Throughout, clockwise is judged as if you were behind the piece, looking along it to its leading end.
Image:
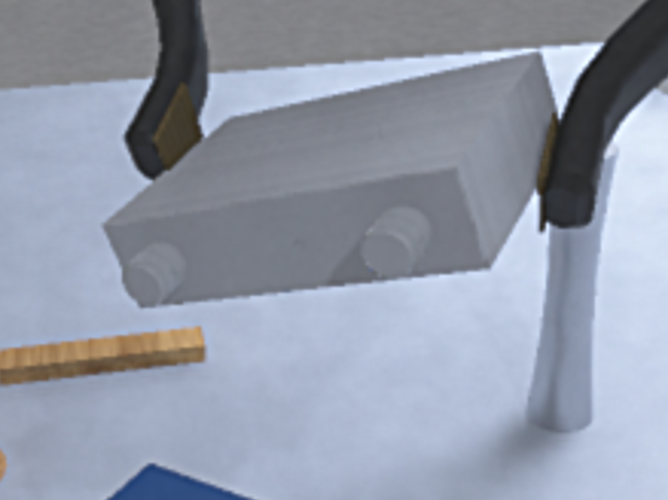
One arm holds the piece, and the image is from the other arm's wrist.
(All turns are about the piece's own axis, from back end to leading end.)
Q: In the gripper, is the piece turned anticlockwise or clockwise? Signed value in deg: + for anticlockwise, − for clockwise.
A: -18
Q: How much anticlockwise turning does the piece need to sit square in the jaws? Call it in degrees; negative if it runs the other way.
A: 18
